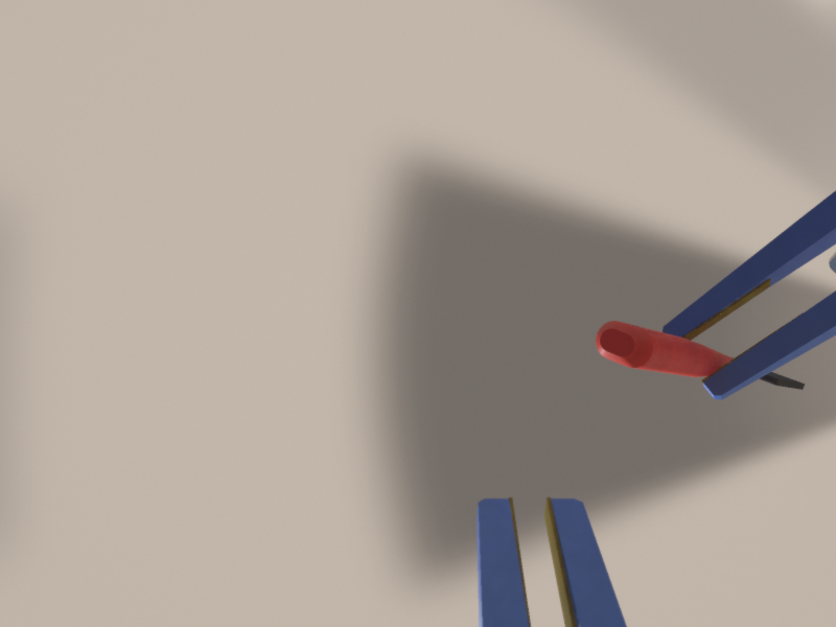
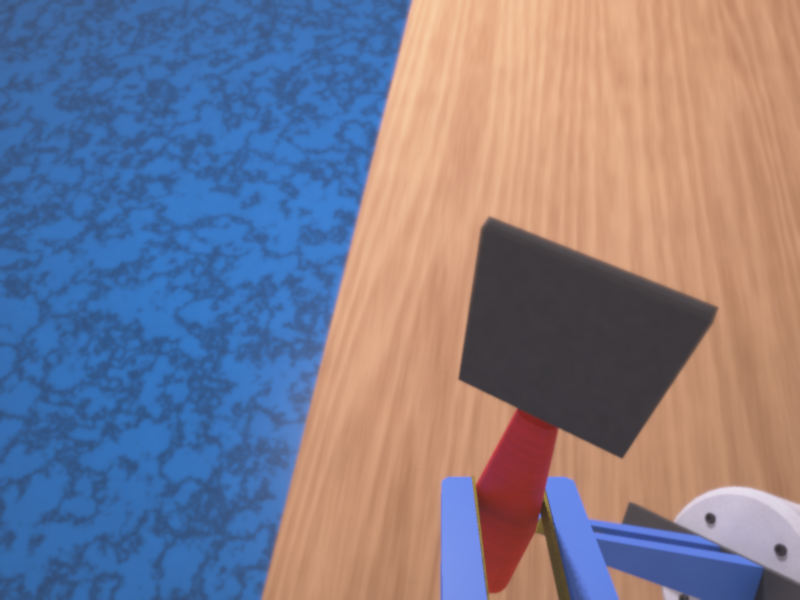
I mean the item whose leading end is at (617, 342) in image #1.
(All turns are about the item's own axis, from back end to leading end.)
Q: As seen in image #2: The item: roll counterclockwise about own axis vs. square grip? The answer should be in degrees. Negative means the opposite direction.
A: -30
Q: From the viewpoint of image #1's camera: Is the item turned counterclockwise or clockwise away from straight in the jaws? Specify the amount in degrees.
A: 30° counterclockwise
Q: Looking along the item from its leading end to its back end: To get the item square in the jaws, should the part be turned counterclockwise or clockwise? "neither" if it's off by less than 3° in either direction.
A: Clockwise
